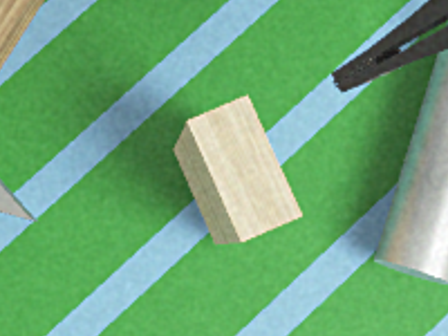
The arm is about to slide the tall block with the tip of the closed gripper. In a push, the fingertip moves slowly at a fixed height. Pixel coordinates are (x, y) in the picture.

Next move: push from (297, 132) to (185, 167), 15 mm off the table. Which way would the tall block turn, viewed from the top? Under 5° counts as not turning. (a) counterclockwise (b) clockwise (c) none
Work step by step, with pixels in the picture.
In the picture, it goes mostly left.
The center of mass is at (229, 178). Projected to the push's height, it's at (221, 183).
The push's line passes above the center of mass.
Pushing left, above the center of mass, turns it counterclockwise.
Answer: a
